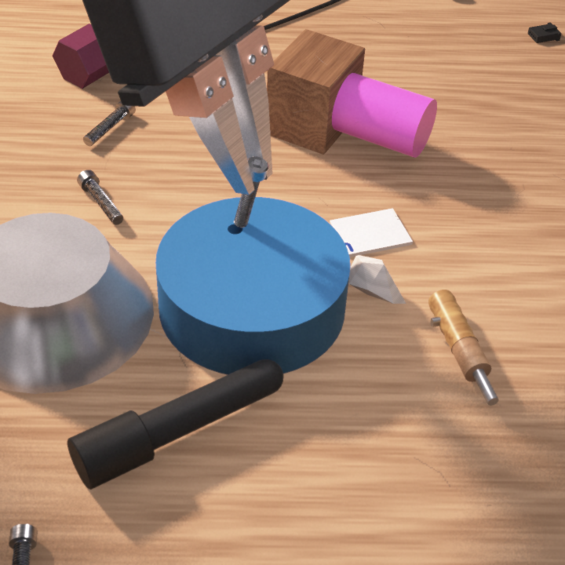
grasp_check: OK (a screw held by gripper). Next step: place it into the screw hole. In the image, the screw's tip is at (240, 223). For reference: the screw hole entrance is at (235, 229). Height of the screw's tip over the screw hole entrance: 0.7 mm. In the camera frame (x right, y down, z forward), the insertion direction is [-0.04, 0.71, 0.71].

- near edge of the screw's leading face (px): (240, 228)
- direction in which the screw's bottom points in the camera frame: [-0.23, 0.63, 0.75]
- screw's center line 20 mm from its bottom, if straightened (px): (241, 186)
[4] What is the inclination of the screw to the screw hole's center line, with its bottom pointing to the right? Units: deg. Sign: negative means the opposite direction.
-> -11
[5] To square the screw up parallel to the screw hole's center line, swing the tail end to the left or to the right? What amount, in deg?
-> 11 degrees left
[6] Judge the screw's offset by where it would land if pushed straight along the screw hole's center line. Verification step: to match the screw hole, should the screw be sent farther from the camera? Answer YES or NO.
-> NO
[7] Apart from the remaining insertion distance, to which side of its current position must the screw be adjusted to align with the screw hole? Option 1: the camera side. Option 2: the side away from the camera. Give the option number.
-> 1
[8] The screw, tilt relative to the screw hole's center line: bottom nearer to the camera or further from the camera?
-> further
